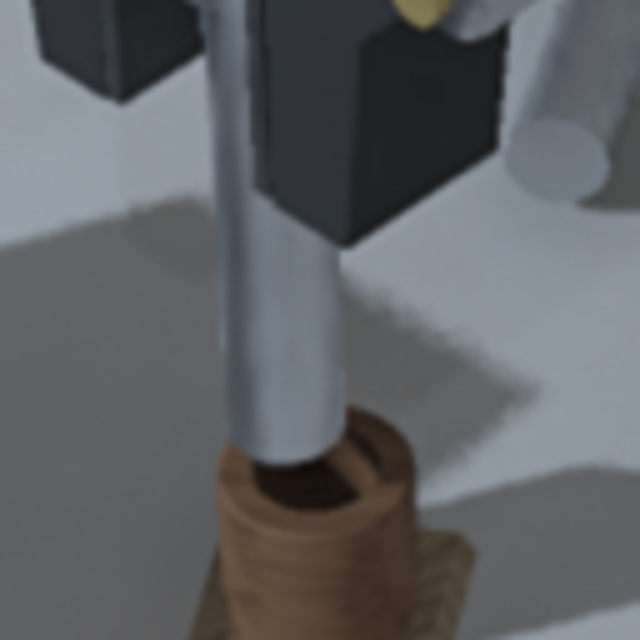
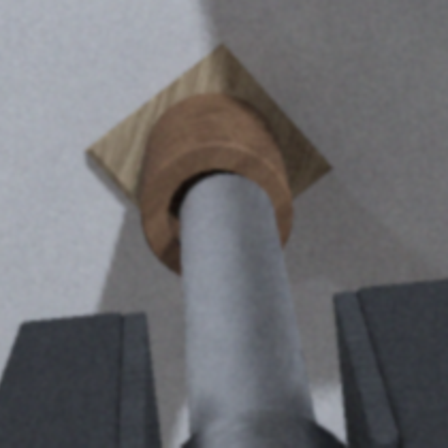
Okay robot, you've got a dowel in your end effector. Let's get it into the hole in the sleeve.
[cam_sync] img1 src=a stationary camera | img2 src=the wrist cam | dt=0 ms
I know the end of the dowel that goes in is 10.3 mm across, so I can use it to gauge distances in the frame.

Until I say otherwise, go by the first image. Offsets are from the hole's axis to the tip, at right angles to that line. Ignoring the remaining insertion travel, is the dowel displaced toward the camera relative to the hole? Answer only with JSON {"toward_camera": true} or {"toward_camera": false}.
{"toward_camera": true}

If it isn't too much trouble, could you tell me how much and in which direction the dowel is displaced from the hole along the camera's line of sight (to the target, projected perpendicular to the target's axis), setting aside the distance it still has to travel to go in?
0.7 mm toward the camera

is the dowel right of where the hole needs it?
no

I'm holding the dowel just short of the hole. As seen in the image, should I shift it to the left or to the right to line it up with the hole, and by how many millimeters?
To the right, 2.5 mm

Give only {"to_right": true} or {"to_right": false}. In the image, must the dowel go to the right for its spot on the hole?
{"to_right": true}
